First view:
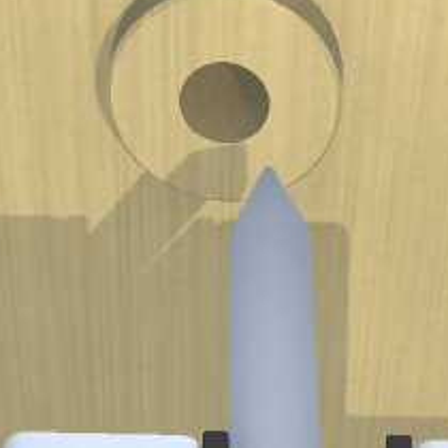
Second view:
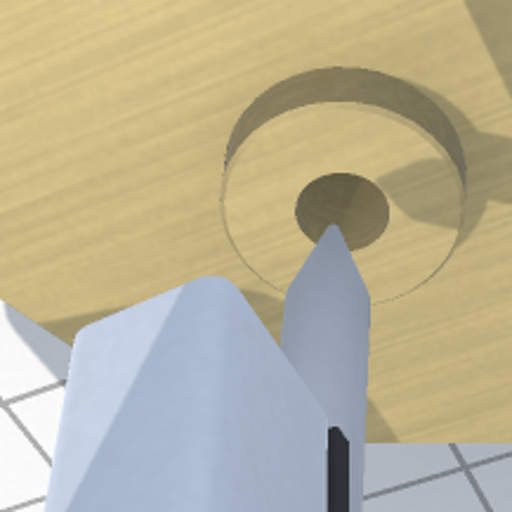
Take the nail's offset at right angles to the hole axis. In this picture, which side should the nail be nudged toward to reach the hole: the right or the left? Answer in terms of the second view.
It should be nudged toward the right.
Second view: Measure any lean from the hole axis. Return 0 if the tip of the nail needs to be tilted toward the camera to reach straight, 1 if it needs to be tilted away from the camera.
0
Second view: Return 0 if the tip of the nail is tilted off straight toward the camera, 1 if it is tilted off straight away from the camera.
1
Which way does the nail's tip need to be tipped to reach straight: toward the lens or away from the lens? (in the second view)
Toward the lens, by 2°.
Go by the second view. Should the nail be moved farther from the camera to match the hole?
Yes
